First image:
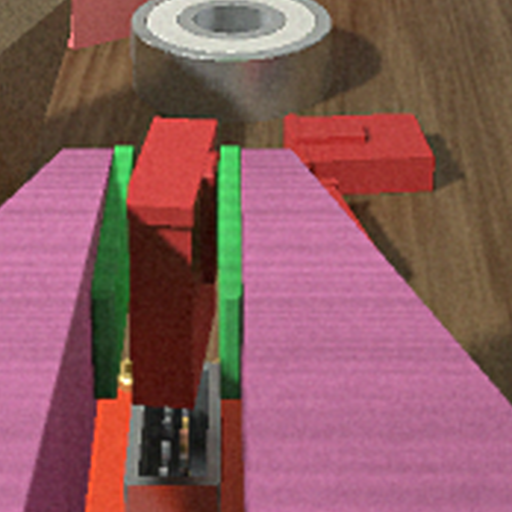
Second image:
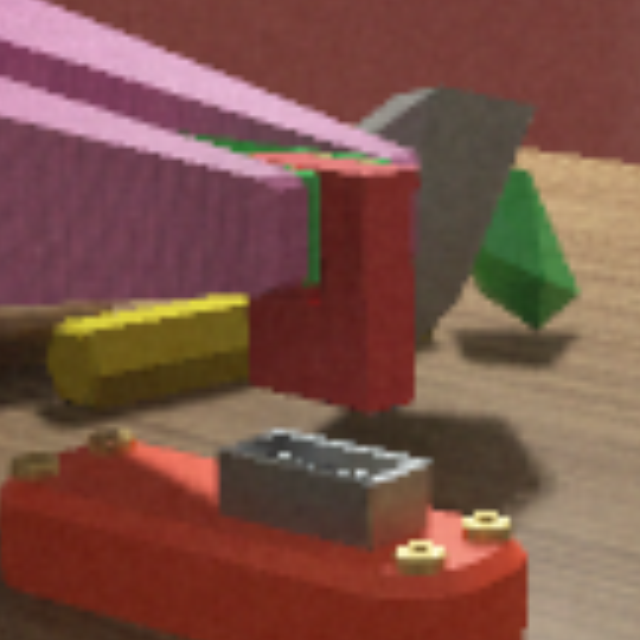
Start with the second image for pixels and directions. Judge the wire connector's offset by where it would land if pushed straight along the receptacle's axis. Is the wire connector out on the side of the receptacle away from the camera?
No
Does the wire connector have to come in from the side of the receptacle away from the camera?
No
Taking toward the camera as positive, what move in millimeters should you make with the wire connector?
-1 mm
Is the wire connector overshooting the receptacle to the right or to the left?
right
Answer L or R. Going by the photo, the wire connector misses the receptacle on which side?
R
